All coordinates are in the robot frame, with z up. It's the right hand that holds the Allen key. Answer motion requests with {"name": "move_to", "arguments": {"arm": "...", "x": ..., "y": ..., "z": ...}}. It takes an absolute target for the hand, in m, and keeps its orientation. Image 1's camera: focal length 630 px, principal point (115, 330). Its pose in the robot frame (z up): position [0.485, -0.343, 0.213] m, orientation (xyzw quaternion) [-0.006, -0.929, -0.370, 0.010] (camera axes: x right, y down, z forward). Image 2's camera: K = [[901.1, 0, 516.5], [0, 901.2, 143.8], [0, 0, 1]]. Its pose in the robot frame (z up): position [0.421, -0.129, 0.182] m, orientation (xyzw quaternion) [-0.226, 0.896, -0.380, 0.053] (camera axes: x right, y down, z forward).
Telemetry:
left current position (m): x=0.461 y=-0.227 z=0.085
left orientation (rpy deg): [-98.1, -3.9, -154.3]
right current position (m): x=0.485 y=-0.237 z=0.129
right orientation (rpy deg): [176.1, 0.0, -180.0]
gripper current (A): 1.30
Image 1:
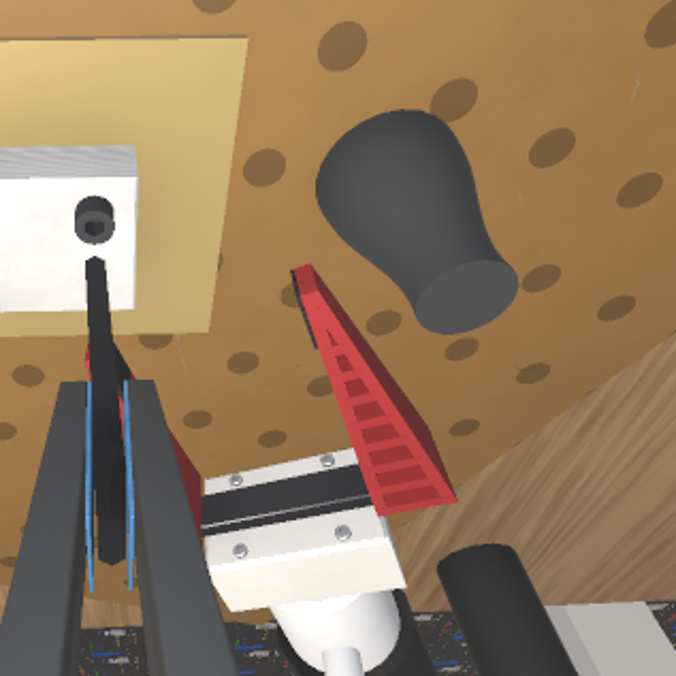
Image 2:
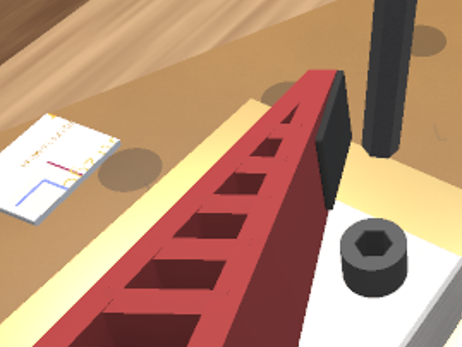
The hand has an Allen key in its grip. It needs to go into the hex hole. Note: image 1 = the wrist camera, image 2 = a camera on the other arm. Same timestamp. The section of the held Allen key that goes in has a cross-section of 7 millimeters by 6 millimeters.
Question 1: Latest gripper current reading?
1.30 A
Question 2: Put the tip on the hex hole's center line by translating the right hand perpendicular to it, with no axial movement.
{"name": "move_to", "arguments": {"arm": "right", "x": 0.485, "y": -0.234, "z": 0.129}}
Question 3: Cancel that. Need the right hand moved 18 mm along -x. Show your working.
Now at x=0.485 y=-0.237 z=0.129
Move by x=-0.018 y=0.000 z=0.000
x: 0.485 - 0.018 = 0.467
y: -0.237 + 0.000 = -0.237
z: 0.129 + 0.000 = 0.129
Final answer: {"name": "move_to", "arguments": {"arm": "right", "x": 0.467, "y": -0.237, "z": 0.129}}
